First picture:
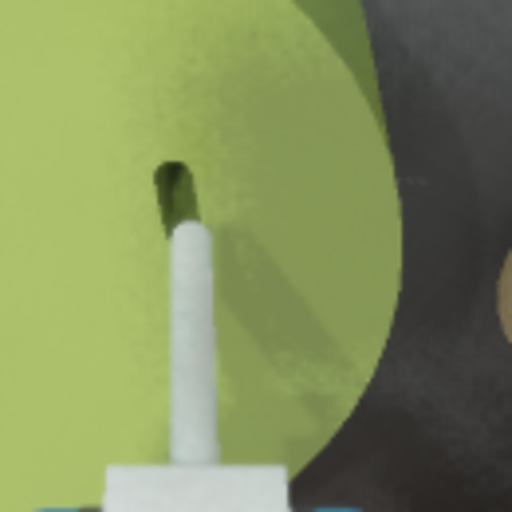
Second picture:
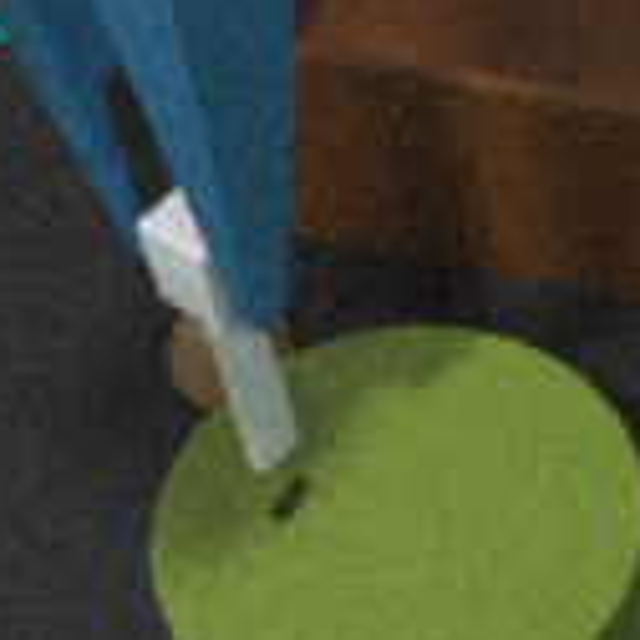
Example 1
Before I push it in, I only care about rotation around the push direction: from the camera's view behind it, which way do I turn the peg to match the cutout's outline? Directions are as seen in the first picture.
Counterclockwise

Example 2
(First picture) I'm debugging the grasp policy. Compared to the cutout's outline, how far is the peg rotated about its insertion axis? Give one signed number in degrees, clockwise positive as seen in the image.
10°

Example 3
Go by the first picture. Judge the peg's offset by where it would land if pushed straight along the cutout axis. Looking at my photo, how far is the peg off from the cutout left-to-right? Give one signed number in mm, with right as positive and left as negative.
+1.2 mm

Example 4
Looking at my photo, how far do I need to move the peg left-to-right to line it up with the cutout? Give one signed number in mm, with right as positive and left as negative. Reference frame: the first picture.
-1.2 mm
